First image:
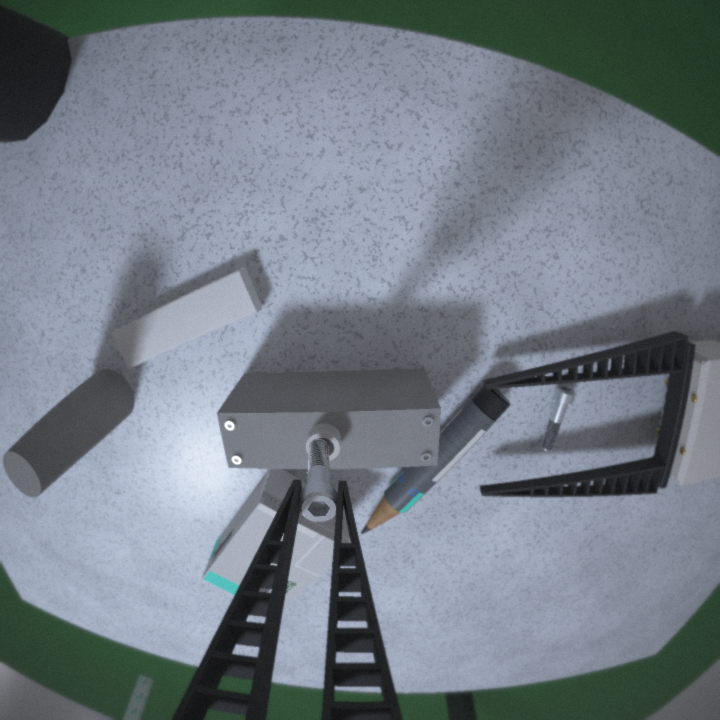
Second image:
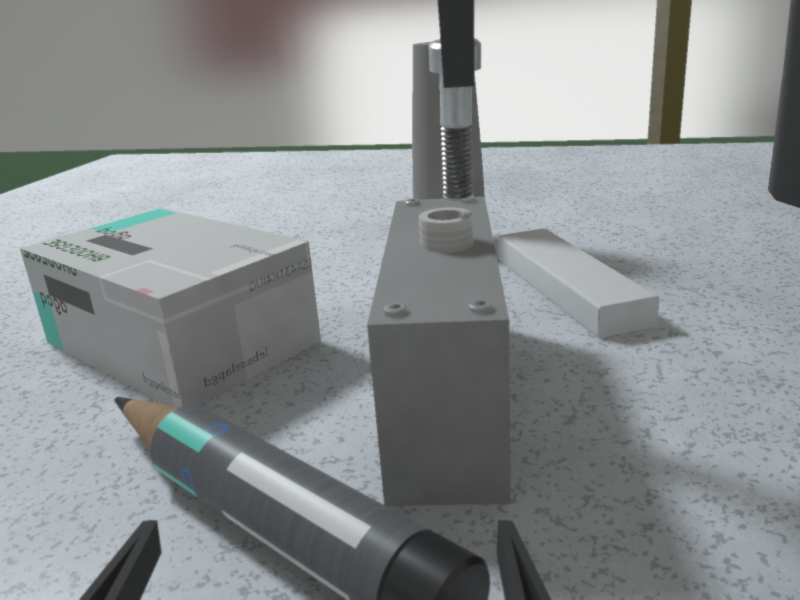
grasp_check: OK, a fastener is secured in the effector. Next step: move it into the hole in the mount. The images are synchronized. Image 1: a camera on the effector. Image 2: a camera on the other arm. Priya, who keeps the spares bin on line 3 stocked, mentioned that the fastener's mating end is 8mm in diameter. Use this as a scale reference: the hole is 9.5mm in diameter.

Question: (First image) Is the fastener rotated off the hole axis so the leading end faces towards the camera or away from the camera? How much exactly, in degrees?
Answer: Away, 2.0°
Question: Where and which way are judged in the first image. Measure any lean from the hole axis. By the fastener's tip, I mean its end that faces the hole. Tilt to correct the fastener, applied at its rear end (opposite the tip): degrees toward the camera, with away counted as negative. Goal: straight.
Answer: -2.0°
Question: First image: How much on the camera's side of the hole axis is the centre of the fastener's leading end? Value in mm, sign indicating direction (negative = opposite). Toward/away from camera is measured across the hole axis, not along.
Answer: +3.1
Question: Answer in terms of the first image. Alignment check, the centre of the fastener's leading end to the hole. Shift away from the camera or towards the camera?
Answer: Away
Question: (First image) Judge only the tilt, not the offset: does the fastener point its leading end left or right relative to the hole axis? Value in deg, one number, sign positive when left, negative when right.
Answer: +4.8
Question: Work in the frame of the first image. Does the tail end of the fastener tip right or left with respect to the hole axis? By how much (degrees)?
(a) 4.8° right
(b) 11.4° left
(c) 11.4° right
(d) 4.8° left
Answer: a
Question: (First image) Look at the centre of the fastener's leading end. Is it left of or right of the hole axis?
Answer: Left
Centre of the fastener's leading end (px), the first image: (318, 446)
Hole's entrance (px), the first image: (322, 447)
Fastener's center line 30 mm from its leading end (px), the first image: (318, 492)
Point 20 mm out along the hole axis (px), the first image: (318, 476)
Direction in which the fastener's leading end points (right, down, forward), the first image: [-0.09, -0.32, 0.94]
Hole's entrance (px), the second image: (445, 214)
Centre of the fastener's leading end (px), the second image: (457, 196)
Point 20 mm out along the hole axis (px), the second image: (442, 137)
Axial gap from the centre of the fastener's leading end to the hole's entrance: 4.6 mm
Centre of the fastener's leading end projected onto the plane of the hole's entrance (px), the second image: (458, 213)
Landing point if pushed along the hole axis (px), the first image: (319, 440)
